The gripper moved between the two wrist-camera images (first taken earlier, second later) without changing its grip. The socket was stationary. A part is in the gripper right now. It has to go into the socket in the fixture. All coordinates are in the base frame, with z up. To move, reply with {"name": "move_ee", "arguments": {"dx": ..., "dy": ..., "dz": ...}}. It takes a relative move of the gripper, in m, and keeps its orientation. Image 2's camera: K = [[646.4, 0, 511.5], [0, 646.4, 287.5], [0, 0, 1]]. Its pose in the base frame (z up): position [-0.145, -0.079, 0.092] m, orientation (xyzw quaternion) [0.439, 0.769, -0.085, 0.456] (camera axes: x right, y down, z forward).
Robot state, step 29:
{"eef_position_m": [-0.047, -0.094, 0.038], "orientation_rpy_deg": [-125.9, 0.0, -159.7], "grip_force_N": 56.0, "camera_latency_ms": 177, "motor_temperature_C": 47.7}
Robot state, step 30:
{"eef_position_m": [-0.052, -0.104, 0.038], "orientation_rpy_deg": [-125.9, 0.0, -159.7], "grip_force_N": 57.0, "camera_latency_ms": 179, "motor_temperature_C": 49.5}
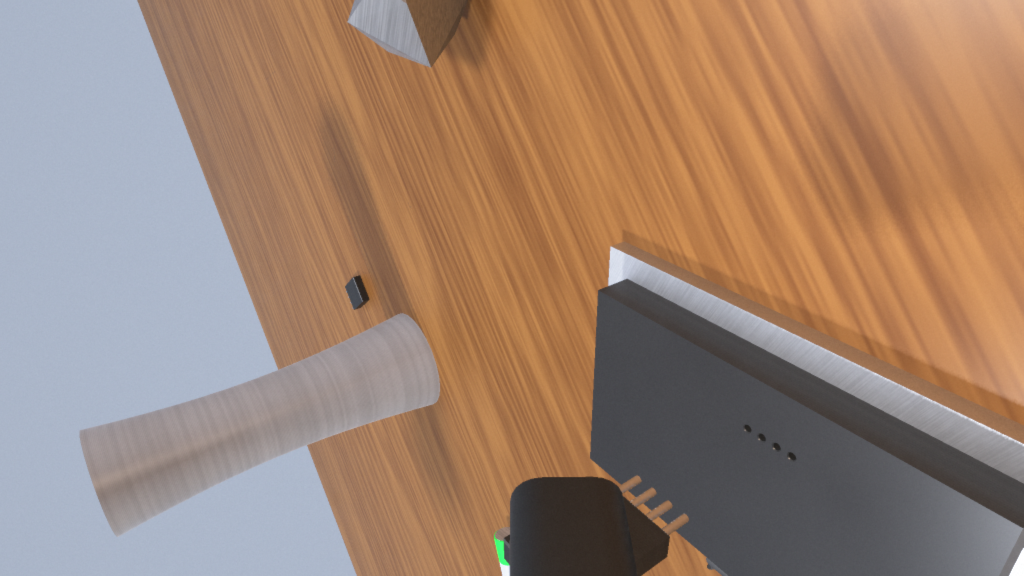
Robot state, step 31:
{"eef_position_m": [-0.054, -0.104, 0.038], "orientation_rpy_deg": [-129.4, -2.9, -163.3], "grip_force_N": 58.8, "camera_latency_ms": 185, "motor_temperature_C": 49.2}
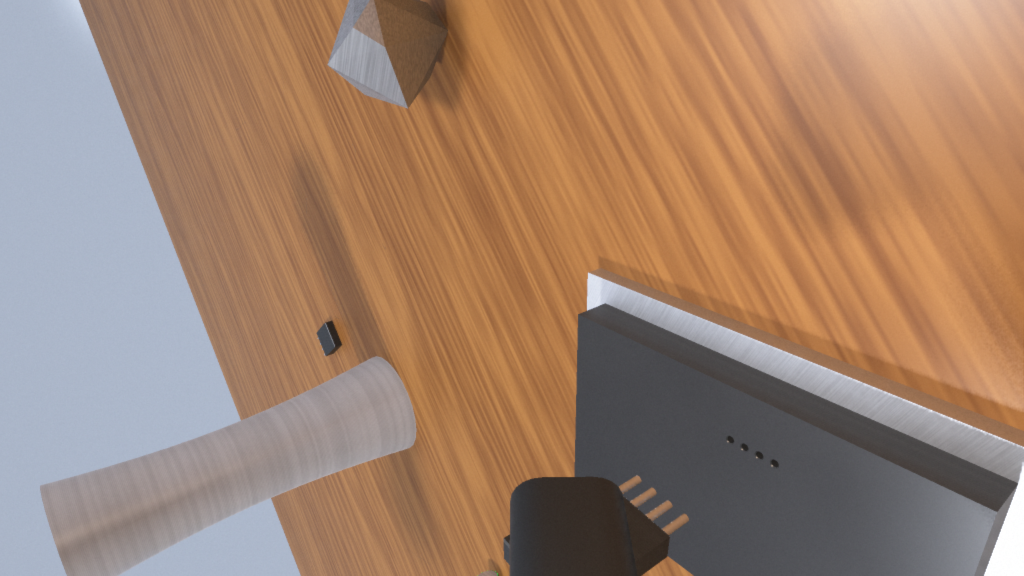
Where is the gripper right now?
[-0.054, -0.104, 0.038]
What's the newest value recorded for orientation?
[-129.4, -2.9, -163.3]
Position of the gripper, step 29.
[-0.047, -0.094, 0.038]
